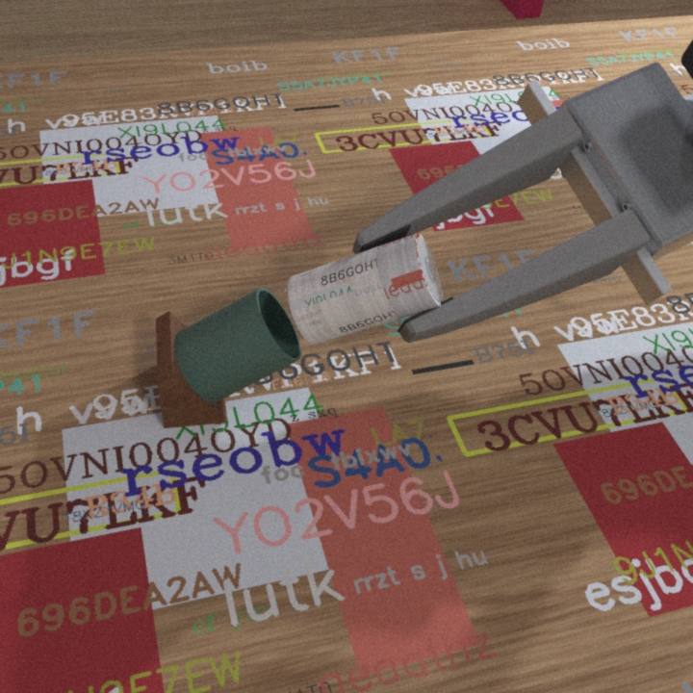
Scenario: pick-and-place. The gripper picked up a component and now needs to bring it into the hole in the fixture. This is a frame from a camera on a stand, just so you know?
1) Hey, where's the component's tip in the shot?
[303, 310]
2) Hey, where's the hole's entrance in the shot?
[279, 324]
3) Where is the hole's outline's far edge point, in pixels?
[289, 319]
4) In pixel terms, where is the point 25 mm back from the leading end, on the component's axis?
[353, 294]
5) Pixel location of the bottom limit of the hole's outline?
[297, 357]
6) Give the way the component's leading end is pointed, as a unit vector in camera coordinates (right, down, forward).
[-0.91, 0.28, 0.32]
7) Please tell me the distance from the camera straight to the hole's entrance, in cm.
38.7 cm
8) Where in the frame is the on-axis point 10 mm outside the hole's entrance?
[297, 314]
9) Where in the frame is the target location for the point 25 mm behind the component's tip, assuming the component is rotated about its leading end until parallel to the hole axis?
[351, 285]
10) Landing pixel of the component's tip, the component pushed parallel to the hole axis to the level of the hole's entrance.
[279, 323]
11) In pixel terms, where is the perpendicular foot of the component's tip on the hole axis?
[304, 311]
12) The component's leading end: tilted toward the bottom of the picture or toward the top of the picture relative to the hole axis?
Up
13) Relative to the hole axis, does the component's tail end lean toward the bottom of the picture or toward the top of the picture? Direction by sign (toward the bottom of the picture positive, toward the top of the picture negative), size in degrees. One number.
9
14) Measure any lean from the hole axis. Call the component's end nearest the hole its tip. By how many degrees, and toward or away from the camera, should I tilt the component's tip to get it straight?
5 degrees, toward the camera.
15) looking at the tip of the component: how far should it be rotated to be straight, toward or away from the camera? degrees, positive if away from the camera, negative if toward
-5°
